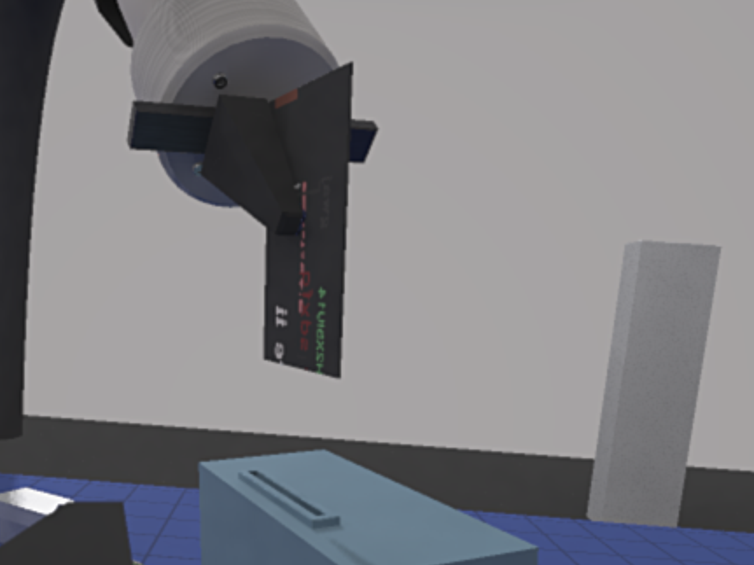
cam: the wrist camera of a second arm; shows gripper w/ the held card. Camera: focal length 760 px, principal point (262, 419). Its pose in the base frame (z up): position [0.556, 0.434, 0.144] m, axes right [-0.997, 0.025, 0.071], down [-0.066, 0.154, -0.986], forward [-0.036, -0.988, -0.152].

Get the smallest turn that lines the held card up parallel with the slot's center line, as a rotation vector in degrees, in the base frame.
[0, 2, 0]

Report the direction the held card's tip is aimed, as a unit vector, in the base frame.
[-0.05, -0.03, -1.00]

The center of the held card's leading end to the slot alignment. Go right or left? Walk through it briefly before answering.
Tip at (298, 368), slot at (283, 490)
Gap along the axis ≈ 39.7 mm
Pushed straight in, it lands at (297, 487)
Its miss has a component of 14.2 px right
Scale that way ≈ 3.04 px/mm
Offset = 14.2 / 3.04 = 4.7 mm
So: left

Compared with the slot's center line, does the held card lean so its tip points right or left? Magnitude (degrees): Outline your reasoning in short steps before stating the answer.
Tip at (298, 368)
50 mm back along its center line: (302, 207)
If it were straight, that would be at (298, 207)
The difference has a component of 4.5 px right
At about 3.24 px/mm, that's 4.5 / 3.24 = 1.4 mm
Its tail end leans asin(1.4 / 50) = 2° that way, so its tip points left
So: left, 2 degrees

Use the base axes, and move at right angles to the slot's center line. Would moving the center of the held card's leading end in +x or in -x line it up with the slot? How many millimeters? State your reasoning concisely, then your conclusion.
Move right ≈ -4.7 mm, along [-1.00, 0.06, 0.08]
Move away from the camera ≈ -3.3 mm, along [-0.06, -1.00, 0.03]
x: -4.7 × -1.0 + -3.3 × -0.06 = 4.9 mm
So: +x, 4.9 mm
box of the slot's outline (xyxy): [248, 470, 327, 515]
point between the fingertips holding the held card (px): (305, 225)
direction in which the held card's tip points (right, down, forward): [-0.02, 0.98, 0.18]
